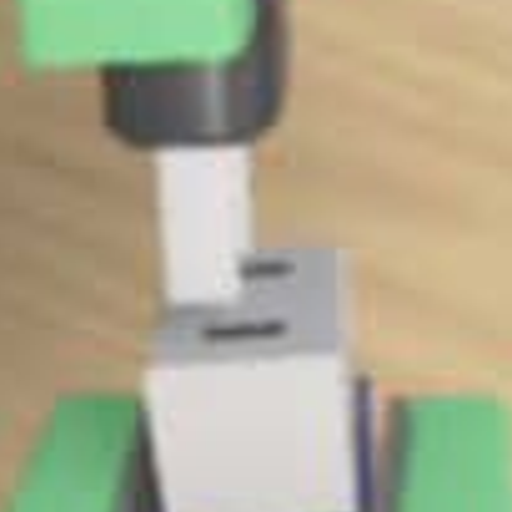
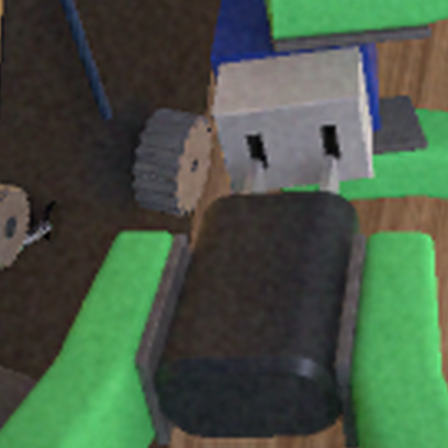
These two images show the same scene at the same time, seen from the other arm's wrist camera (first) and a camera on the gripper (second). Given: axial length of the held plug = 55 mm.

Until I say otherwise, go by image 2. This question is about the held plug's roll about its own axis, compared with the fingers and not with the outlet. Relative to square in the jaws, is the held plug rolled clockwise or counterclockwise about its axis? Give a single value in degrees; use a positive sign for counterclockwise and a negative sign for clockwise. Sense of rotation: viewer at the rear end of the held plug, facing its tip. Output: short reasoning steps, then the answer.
Across its tip, its midline runs from (255, 173) to (337, 168)
Square in the fingers, that would run from (255, 171) to (337, 170)
So it's rolled about 3° counterclockwise
So: +3
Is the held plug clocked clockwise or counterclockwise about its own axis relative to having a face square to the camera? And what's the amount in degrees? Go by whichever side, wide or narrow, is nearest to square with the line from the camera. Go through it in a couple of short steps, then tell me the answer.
Across its tip, its midline runs from (255, 173) to (337, 168)
Square to the camera, that would run from (255, 161) to (336, 180)
So it's rolled about 19° counterclockwise
So: 19 degrees counterclockwise
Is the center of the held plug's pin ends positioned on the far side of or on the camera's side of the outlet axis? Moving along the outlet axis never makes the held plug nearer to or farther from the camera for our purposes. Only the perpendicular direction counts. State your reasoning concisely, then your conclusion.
Image 2: tip at (296, 171), outlet at (293, 147)
Image 1: tip at (212, 278), outlet at (248, 300)
Let g be the gap along the axis, d the offset away from image 2's camera, and s the offset to the right in image 2
s ≈ 0.6 mm
In image 2 it looks 3.9 mm out along the axis: 0.59 g + 0.81 d = 3.9
In image 1 it looks 2.4 mm out along the axis: 0.9 g + 0.14 d - 0.41 s = 2.4
Solving: g = 2.5 mm, d = 3.0 mm
So: Far side
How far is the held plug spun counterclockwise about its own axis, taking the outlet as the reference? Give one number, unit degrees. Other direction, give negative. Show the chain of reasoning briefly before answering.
Across its tip, its midline runs from (255, 173) to (337, 168)
Matched to the outlet, that would run from (255, 173) to (336, 168)
So it's rolled about 1° clockwise
So: -1
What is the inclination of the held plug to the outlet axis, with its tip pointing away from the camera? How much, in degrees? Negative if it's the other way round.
+1
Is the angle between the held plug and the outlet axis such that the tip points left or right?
Right
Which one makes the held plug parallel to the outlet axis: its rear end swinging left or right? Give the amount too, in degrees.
6 degrees right
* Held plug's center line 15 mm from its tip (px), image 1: (202, 119)
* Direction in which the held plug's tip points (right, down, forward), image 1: [-0.01, 0.93, 0.37]
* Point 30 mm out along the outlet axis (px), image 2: (288, 265)
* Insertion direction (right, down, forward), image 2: [-0.08, -0.63, 0.77]
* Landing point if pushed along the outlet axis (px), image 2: (296, 162)
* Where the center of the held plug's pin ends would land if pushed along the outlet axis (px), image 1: (215, 302)
